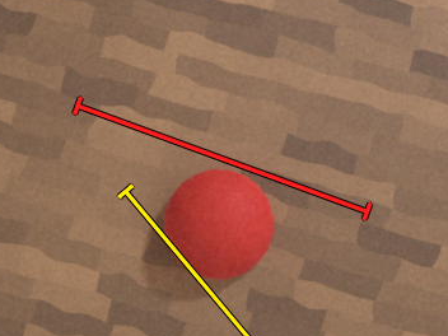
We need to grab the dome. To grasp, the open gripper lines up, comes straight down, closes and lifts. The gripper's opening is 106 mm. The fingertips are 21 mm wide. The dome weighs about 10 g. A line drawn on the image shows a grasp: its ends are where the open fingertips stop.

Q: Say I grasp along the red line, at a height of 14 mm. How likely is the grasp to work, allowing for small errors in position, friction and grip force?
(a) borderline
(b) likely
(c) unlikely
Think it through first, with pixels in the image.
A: Open fingertips: [77, 105] and [367, 211]
Way in: clear.
The fingers overlap it by 3 mm from their tips.
They meet a corner or a slope.
That's too steep for friction to hold.
Answer: c
